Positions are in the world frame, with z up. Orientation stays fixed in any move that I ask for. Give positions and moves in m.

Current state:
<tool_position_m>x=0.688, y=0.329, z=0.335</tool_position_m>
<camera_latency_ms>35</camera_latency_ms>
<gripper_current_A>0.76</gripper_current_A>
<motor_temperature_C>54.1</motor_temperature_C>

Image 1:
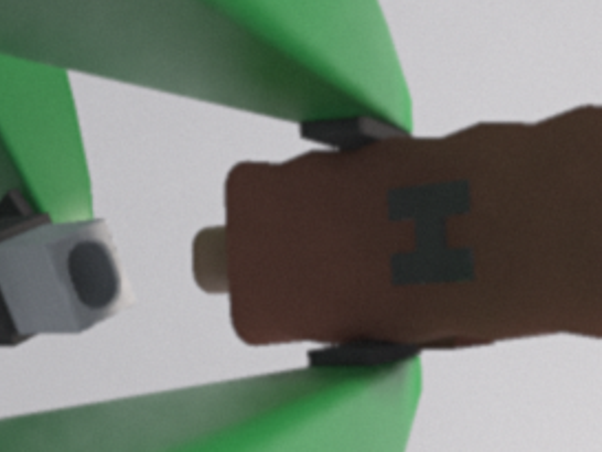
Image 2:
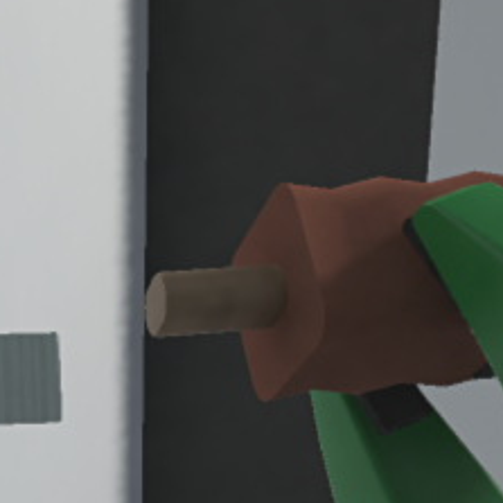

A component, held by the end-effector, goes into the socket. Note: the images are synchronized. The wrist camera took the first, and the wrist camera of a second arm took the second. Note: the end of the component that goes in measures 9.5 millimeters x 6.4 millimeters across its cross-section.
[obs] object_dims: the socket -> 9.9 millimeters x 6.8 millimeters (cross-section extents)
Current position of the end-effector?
x=0.688, y=0.329, z=0.335
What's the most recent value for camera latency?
35 ms
